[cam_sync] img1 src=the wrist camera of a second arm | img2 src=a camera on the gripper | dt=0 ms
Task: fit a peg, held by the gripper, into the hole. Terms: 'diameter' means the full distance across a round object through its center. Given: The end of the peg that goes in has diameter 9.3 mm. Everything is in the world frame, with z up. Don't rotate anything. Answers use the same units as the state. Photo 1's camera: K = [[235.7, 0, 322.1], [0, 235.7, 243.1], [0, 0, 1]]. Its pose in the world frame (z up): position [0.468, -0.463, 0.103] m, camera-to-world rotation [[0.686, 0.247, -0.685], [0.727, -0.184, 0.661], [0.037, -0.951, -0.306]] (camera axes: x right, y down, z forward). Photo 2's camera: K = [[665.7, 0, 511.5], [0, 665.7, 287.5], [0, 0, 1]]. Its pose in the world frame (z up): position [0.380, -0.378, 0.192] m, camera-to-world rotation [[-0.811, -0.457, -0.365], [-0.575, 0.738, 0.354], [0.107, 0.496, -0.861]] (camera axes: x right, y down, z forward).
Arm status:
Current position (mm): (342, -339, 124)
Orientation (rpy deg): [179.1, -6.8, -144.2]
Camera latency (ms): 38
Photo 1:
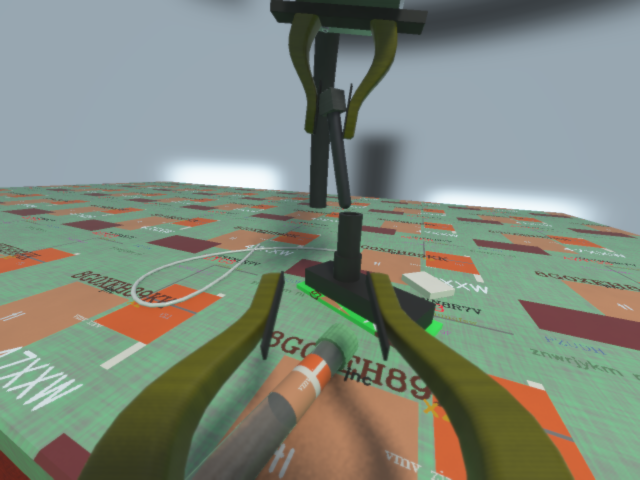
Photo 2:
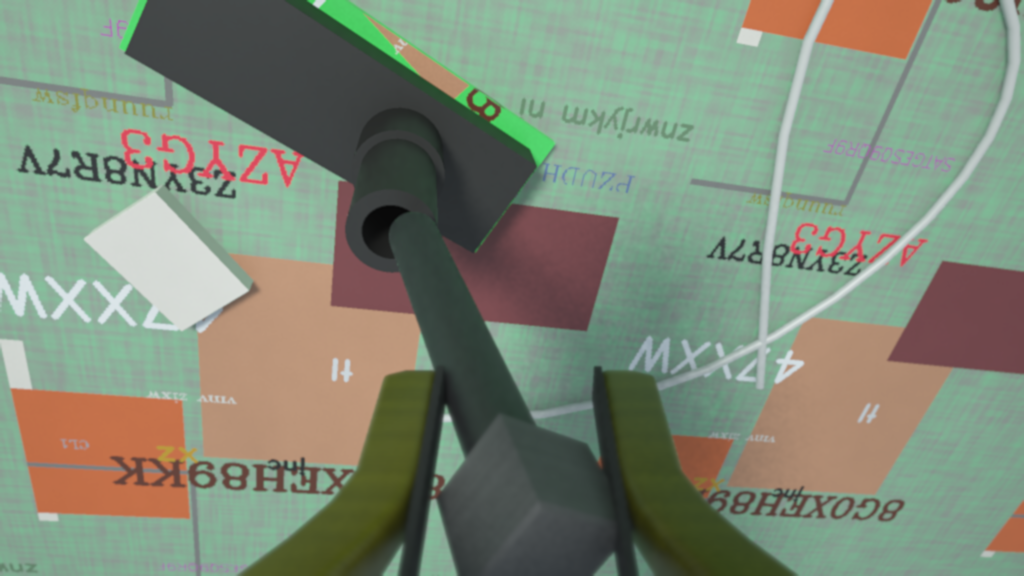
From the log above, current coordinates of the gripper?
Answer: (342, -339, 124)
